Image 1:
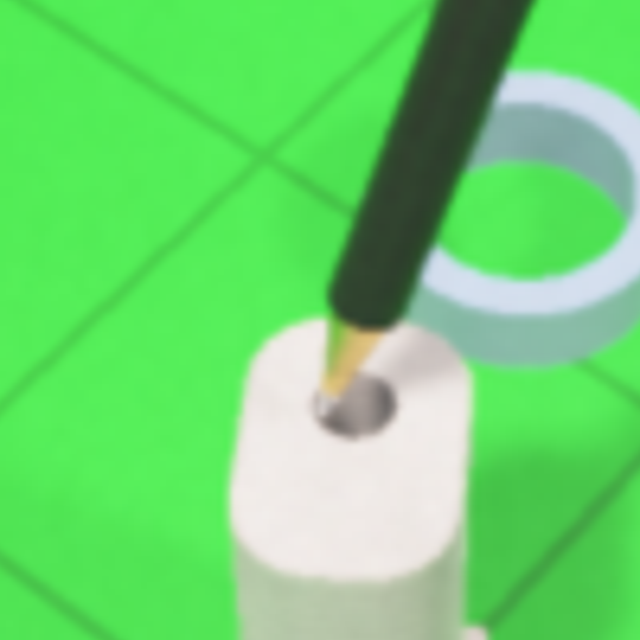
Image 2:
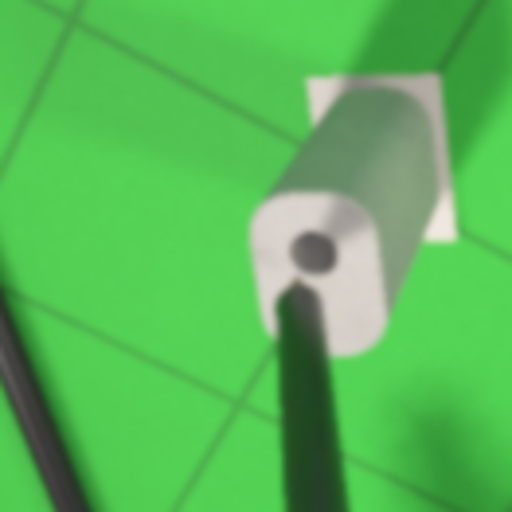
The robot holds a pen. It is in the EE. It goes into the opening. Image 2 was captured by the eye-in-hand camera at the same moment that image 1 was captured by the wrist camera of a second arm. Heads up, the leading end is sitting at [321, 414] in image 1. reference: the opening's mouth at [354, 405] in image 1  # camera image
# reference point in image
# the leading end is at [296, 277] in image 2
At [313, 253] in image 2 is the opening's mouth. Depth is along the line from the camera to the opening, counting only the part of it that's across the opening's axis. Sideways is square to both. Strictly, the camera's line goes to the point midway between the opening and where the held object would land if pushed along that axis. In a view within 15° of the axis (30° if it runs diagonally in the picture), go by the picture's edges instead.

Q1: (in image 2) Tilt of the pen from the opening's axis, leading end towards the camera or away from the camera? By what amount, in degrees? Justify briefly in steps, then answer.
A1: Leading end at [296, 277]
50 mm back along its center line: [306, 396]
If it were straight, that would be at [201, 440]
The difference has a component of 78.2 px towards the camera
At about 6.63 px/mm, that's 78.2 / 6.63 = 11.8 mm
Its rear end leans asin(11.8 / 50) = 14° that way, so its leading end points away from the camera
=> 14° away

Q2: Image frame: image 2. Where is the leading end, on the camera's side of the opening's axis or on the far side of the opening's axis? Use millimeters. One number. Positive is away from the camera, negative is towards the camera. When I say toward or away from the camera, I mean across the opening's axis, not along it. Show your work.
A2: Image 2: leading end at [296, 277], opening at [313, 253]
Image 1: leading end at [321, 414], opening at [354, 405]
Let g be the gap along the axis, d the offset away from image 2's camera, and s the offset to the right in image 2
s ≈ -0.4 mm
In image 2 it looks 4.6 mm out along the axis: 0.47 g + 0.88 d = 4.6
In image 1 it looks -0.7 mm out along the axis: 0.62 g - 0.6 d - 0.51 s = -0.7
Solving: g = 2.4 mm, d = 4.0 mm
=> 4.0

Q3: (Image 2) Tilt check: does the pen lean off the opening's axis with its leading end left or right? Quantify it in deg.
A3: 10° left
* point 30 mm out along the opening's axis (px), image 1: [349, 169]
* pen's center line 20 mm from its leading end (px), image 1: [385, 253]
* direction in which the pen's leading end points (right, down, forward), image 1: [-0.25, 0.60, 0.76]
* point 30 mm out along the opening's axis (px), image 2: [263, 340]
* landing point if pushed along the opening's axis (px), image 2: [300, 271]
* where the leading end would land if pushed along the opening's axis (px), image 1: [321, 430]

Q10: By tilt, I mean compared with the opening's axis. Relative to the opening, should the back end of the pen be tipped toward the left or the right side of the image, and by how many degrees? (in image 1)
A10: Toward the left side, 17 degrees

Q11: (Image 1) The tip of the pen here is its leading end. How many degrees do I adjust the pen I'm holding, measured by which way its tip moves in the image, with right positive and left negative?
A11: 17°

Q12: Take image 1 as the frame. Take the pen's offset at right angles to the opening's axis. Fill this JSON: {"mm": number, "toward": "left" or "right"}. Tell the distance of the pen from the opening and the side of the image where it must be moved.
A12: {"mm": 2.9, "toward": "right"}

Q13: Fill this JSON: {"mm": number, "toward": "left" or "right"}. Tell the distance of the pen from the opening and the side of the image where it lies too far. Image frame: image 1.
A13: {"mm": 2.9, "toward": "left"}
